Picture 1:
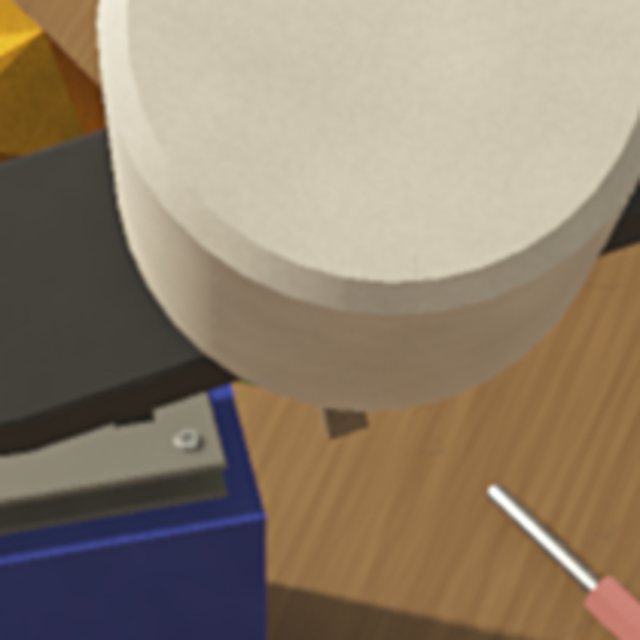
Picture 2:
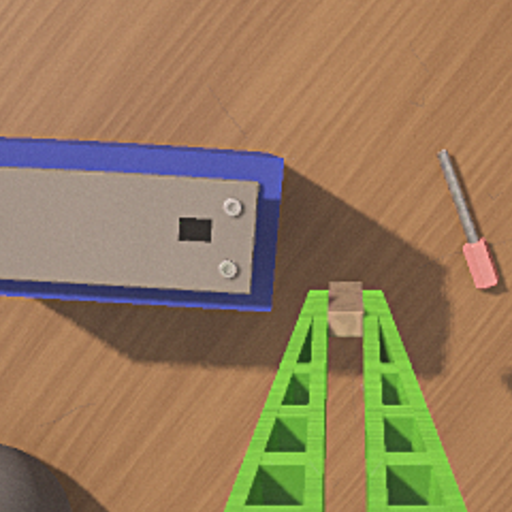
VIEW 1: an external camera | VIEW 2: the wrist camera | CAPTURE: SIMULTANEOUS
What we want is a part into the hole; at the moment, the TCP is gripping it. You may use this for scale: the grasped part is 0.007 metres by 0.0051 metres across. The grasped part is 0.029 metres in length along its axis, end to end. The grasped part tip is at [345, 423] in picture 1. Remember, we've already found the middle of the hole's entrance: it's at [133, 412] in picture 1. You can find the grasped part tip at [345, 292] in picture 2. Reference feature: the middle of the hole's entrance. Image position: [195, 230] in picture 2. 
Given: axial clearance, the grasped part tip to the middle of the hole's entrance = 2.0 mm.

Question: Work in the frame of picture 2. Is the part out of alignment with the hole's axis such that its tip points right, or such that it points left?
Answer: right
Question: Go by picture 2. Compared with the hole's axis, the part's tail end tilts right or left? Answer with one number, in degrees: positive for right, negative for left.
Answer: -8.7
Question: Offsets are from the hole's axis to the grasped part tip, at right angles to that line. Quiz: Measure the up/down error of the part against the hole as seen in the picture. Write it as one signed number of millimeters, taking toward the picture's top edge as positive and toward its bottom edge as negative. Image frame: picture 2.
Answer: -14.5 mm
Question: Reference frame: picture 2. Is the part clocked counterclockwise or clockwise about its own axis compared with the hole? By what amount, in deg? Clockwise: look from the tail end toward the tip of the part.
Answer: counterclockwise, 5.6 degrees
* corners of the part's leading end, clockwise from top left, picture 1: [324, 420], [358, 408], [366, 427], [332, 439]
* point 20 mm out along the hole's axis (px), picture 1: [129, 338]
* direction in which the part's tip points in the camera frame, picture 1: [0.06, 0.51, 0.86]
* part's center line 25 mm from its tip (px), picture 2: [345, 319]
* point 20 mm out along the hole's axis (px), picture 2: [192, 241]
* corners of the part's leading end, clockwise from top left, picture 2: [331, 283], [359, 283], [359, 301], [332, 301]
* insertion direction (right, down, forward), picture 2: [-0.15, -0.23, 0.96]
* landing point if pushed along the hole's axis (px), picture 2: [344, 290]
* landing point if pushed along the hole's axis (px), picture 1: [345, 431]
